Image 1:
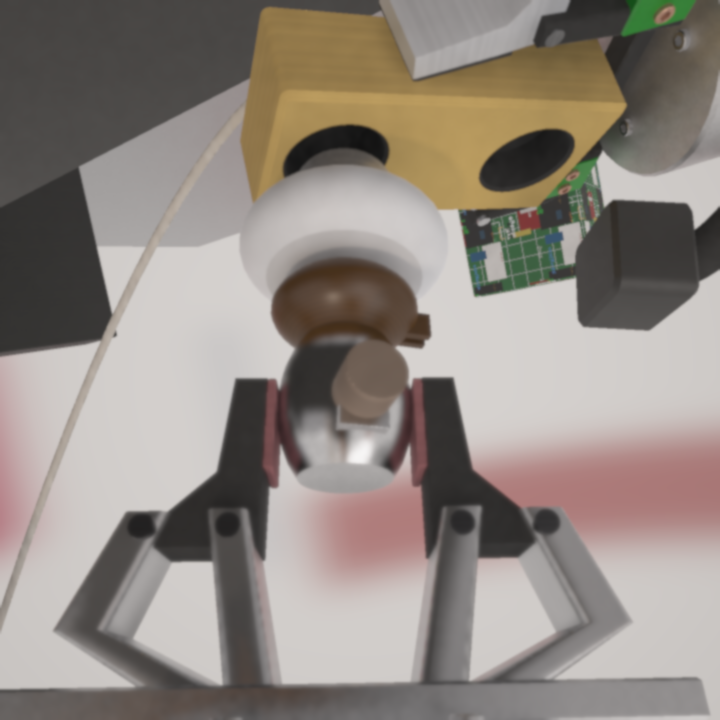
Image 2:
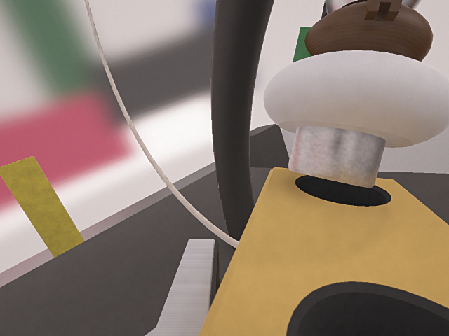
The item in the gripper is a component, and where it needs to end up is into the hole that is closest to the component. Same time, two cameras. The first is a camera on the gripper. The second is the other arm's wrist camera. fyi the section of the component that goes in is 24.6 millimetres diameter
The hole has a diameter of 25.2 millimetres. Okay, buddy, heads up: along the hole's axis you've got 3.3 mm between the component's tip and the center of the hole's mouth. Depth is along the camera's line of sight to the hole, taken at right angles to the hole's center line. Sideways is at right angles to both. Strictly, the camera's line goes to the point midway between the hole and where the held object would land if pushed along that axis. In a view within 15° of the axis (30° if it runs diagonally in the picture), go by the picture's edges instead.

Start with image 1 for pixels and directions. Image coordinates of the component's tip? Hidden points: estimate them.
(343, 184)

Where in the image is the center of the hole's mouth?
(336, 162)

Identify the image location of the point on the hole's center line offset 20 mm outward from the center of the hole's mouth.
(354, 232)

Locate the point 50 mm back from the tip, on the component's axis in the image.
(344, 355)

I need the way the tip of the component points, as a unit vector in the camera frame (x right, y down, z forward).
[-0.02, -0.88, 0.47]

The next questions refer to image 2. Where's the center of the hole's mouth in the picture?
(339, 187)

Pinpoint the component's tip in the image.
(327, 178)

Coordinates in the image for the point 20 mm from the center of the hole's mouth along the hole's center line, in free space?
(350, 123)

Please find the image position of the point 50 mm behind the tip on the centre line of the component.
(368, 12)

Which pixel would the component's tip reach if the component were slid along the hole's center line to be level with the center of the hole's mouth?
(325, 188)

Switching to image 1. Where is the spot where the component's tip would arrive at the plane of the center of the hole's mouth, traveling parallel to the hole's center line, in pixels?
(341, 173)

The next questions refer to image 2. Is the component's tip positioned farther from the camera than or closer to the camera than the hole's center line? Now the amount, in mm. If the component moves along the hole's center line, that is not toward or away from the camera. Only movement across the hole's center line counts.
Closer, 3.1 mm

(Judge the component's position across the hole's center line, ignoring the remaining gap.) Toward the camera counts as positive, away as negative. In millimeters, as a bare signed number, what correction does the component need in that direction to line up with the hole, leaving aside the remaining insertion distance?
-3.1

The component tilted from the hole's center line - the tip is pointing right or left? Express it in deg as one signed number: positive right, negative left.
-3.8

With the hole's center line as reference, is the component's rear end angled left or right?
Right

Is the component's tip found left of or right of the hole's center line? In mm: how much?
Left, 3.8 mm

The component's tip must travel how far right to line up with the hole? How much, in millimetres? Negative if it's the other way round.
+3.8

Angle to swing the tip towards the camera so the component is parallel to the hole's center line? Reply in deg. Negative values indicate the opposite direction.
-15.3

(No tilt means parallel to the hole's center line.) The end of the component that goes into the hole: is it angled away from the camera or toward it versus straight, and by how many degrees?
Toward the camera, 15.3°
